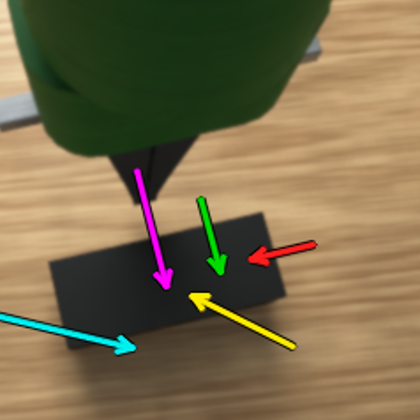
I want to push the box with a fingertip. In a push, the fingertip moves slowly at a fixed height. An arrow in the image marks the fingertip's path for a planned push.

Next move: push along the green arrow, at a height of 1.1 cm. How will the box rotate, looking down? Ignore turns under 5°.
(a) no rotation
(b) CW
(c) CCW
b
